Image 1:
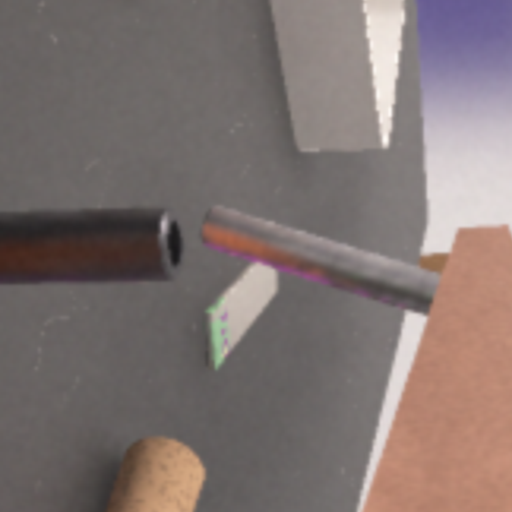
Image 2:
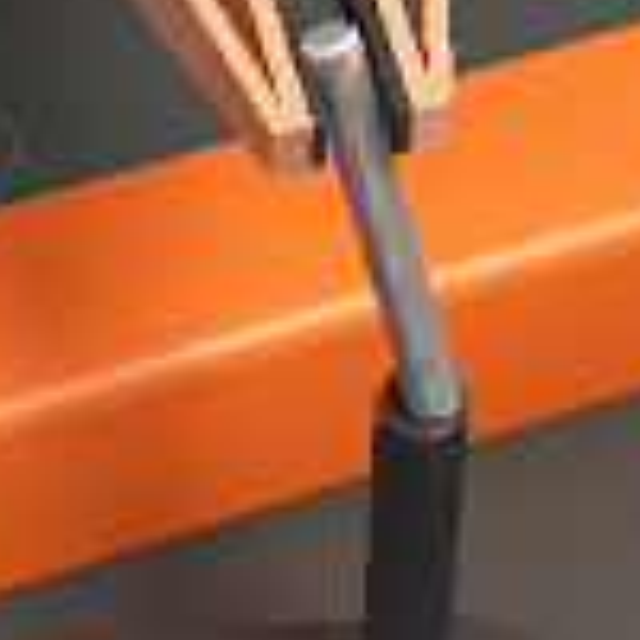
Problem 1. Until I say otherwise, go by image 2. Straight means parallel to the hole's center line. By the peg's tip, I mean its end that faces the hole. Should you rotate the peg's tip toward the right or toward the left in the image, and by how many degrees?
Toward the left, 16.0°
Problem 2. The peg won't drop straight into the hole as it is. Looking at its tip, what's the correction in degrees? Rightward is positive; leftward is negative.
-16.0°
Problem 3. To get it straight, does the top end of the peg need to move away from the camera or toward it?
Toward
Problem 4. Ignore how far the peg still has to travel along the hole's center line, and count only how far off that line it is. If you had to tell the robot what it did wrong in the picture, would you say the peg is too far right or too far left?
I'd say it's too far right.
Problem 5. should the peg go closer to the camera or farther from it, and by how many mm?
farther from the camera, 3.4 mm
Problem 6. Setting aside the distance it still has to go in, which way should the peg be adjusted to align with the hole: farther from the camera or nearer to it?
Farther
